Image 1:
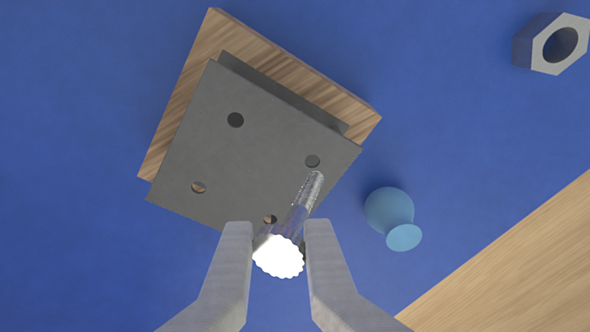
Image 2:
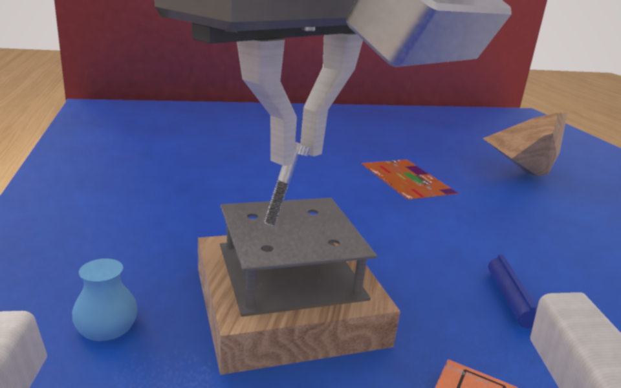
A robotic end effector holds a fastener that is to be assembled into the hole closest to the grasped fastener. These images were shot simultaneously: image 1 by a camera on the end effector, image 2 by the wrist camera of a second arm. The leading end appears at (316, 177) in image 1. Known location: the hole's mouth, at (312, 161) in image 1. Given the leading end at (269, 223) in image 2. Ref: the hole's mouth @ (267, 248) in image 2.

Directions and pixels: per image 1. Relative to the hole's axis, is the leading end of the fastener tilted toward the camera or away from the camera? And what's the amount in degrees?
Away, 6°
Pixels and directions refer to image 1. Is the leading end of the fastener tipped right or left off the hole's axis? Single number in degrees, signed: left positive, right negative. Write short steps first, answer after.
Leading end at (316, 177)
30 mm back along its center line: (290, 228)
If it were straight, that would be at (329, 233)
The difference has a component of 37.2 px left
At about 3.58 px/mm, that's 37.2 / 3.58 = 10.4 mm
Its back end leans asin(10.4 / 30) = 20° that way, so its leading end points right
Answer: -20
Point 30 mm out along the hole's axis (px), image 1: (322, 204)
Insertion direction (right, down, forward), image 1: [-0.04, -0.46, 0.89]
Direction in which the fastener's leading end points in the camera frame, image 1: [0.33, -0.43, 0.84]
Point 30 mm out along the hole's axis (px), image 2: (270, 193)
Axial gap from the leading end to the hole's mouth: 14.0 mm
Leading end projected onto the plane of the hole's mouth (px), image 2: (268, 249)
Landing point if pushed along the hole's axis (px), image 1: (312, 160)
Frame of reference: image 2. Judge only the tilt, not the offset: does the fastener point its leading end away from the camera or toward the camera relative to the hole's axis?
Toward
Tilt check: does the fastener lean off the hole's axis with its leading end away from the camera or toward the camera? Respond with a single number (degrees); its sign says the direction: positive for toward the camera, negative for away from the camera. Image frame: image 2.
15
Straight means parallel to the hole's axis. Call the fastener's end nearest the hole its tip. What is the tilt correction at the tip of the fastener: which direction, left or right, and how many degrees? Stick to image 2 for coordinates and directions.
Right, 15°
